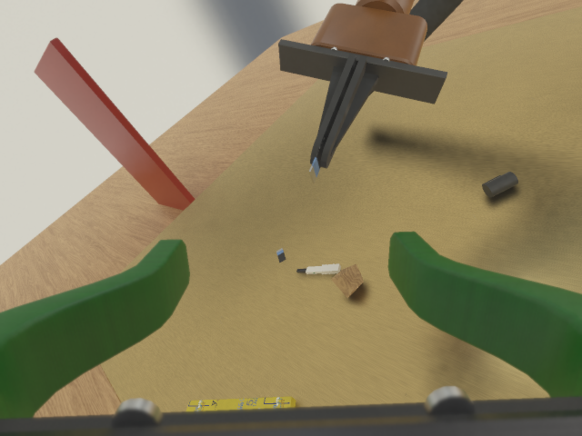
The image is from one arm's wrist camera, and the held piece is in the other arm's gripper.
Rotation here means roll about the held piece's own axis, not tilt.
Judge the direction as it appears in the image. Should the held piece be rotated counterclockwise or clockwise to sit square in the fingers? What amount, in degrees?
clockwise, 14 degrees
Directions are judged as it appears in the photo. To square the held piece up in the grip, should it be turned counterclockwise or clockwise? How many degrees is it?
clockwise, 14 degrees
